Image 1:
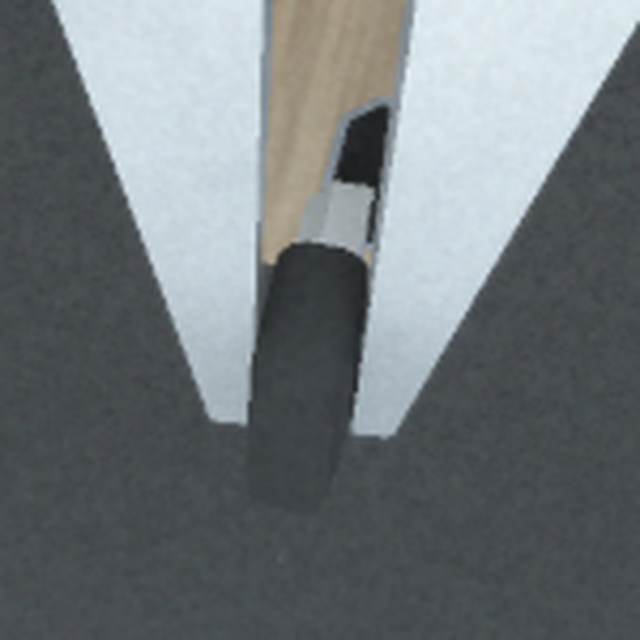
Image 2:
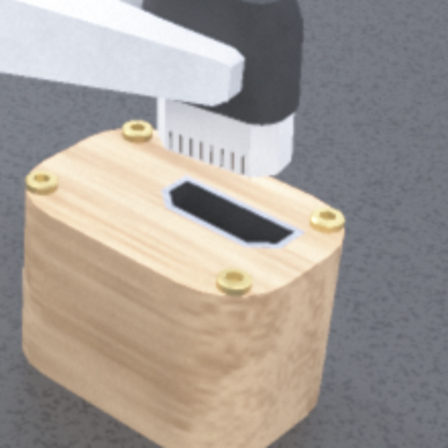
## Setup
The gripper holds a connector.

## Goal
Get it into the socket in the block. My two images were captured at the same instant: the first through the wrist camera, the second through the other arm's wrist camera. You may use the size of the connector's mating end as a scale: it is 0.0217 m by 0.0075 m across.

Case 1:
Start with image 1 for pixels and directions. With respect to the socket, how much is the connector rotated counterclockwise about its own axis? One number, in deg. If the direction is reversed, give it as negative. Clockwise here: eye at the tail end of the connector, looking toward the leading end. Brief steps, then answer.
Across its leading end, its midline runs from [303, 244] to [365, 255]
Matched to the socket, that would run from [304, 241] to [364, 258]
So it's rolled about 8° counterclockwise
Answer: 8

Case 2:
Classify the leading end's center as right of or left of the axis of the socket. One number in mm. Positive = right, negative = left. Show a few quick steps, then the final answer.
Leading end at [334, 250], socket at [367, 175]
Gap along the axis ≈ 13.2 mm
Pushed straight in, it lands at [341, 169]
Its miss has a component of 26.4 px left
Scale that way ≈ 7.99 px/mm
Offset = 26.4 / 7.99 = 3.3 mm
Answer: -3.3

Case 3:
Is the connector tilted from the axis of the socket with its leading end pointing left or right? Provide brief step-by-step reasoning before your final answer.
Leading end at [334, 250]
30 mm back along its center line: [289, 447]
If it were straight, that would be at [316, 454]
The difference has a component of 27.1 px left
At about 8.98 px/mm, that's 27.1 / 8.98 = 3.0 mm
Its tail end leans asin(3.0 / 30) = 6° that way, so its leading end points right
Answer: Right
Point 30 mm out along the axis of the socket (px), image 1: [352, 366]
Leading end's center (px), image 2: [218, 152]
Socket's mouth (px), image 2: [224, 215]
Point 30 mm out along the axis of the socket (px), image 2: [242, 51]
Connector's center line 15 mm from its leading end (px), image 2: [220, 71]
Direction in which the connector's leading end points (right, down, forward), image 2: [0.07, 0.80, 0.60]
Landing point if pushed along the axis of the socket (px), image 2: [211, 222]

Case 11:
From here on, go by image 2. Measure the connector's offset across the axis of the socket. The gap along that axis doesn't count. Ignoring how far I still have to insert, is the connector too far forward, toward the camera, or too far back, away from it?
It's too far forward.
